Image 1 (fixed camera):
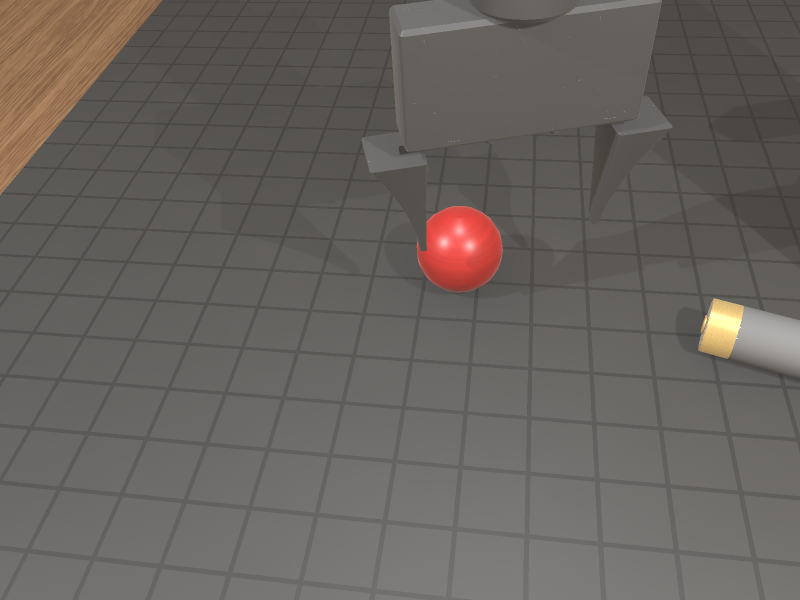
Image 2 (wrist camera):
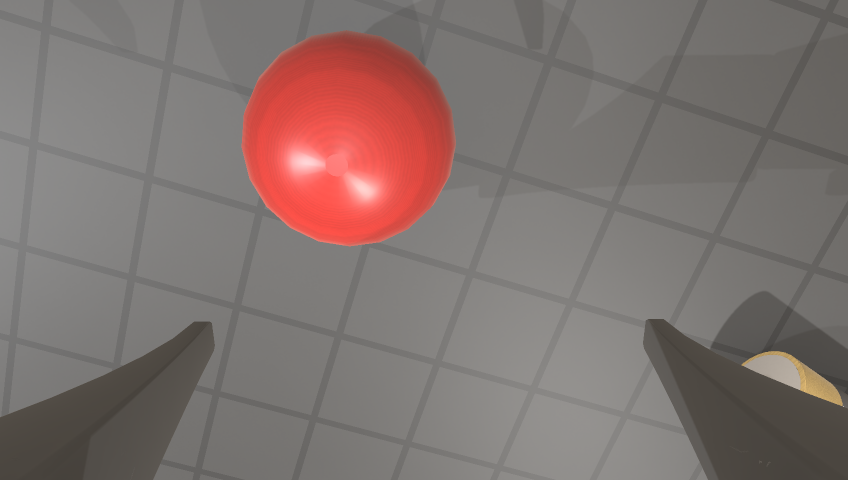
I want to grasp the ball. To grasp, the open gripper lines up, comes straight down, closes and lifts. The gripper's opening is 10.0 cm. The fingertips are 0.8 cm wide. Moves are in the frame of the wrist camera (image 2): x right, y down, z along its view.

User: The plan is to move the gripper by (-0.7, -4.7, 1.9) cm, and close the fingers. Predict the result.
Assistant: It's held firmly, and lifts cleanly.

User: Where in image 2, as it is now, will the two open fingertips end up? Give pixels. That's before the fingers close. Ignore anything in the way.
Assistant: (210, 146) and (591, 143)

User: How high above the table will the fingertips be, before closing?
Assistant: 3.4 cm

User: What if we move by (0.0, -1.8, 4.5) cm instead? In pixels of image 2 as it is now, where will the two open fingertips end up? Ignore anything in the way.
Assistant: (262, 252) and (592, 250)

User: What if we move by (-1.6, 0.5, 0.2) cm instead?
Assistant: (147, 355) and (571, 353)

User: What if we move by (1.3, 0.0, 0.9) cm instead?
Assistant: (279, 328) and (685, 326)

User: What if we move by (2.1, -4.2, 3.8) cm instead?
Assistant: (326, 170) and (669, 168)

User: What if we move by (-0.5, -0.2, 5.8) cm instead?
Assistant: (257, 302) and (566, 301)

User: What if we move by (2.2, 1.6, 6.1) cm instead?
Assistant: (342, 355) and (647, 354)

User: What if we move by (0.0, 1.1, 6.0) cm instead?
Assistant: (274, 339) and (580, 337)

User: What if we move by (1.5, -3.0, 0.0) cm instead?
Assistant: (276, 203) and (707, 200)
